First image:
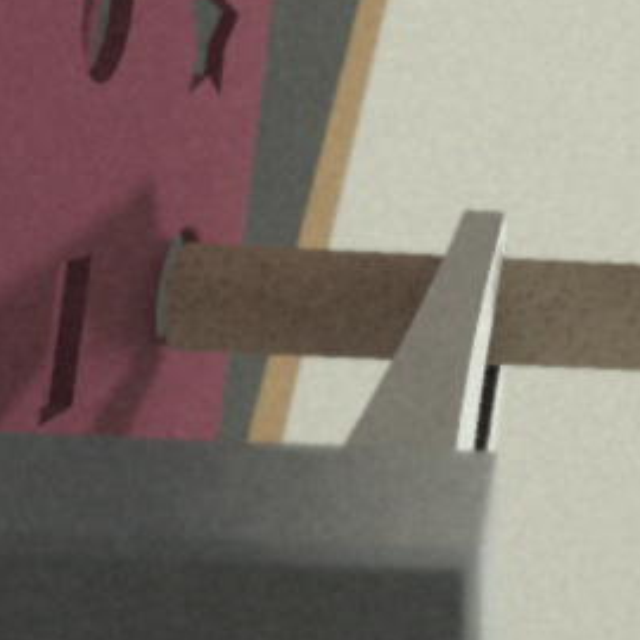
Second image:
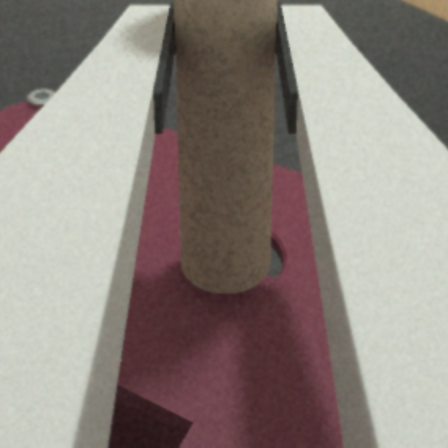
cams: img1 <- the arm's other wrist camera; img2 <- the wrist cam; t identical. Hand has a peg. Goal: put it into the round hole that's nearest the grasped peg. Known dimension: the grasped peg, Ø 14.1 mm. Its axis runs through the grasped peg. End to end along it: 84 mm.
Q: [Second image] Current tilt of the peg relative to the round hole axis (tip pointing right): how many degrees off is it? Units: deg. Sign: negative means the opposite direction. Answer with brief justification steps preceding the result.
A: Tip at [225, 260]
30 mm back along its center line: [225, 91]
If it were straight, that would be at [239, 91]
The difference has a component of 14.1 px left
At about 6.96 px/mm, that's 14.1 / 6.96 = 2.0 mm
Its rear end leans asin(2.0 / 30) = 4° that way, so its tip points right
So: 4
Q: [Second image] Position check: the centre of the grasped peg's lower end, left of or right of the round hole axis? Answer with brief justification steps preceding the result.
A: Tip at [225, 260], round hole at [235, 252]
Gap along the axis ≈ 2.2 mm
Pushed straight in, it lands at [224, 271]
Its miss has a component of 9.3 px left
Scale that way ≈ 6.19 px/mm
Offset = 9.3 / 6.19 = 1.5 mm
So: left
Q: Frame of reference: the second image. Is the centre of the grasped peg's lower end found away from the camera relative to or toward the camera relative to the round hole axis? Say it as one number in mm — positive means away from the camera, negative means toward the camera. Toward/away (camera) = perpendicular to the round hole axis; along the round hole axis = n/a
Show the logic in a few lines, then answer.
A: The second image: tip at [225, 260], round hole at [235, 252]
The first image: tip at [184, 296], round hole at [181, 286]
Let g be the gap along the axis, d the offset away from the second image's camera, and s the offset to the right in the second image
s ≈ -1.5 mm
In the second image it looks -1.3 mm out along the axis: 0.76 g + 0.65 d + 0.01 s = -1.3
In the first image it looks 0.7 mm out along the axis: 0.95 g + 0.26 d + 0.17 s = 0.7
Solving: g = 2.3 mm, d = -4.6 mm
So: -4.6
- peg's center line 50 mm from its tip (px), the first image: [561, 313]
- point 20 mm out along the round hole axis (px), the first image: [328, 300]
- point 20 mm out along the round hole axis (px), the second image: [244, 147]
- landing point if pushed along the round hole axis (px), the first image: [167, 294]
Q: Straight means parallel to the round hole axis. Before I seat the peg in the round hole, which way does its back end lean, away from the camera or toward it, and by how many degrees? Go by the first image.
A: Toward the camera, by 3 degrees.
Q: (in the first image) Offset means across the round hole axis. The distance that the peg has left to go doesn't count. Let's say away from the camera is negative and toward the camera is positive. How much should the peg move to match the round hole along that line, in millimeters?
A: -4.8 mm
